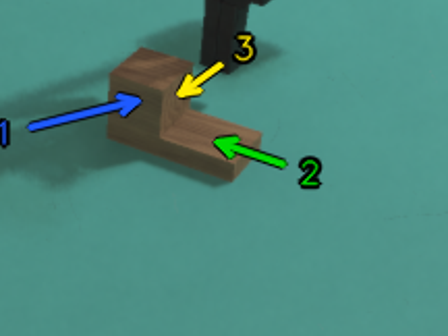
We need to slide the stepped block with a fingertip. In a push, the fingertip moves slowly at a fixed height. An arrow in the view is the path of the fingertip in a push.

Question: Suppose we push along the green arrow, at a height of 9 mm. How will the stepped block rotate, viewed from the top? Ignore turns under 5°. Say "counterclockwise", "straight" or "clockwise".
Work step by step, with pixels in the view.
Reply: The push goes from [282, 164] to [217, 142].
In the view, it goes mostly left.
The center of mass is at [166, 113]. Projected to the push's height, it's at [165, 125].
The push's line passes through the center of mass.
Pushing left, through the center of mass, slides it with almost no turn.
Answer: straight
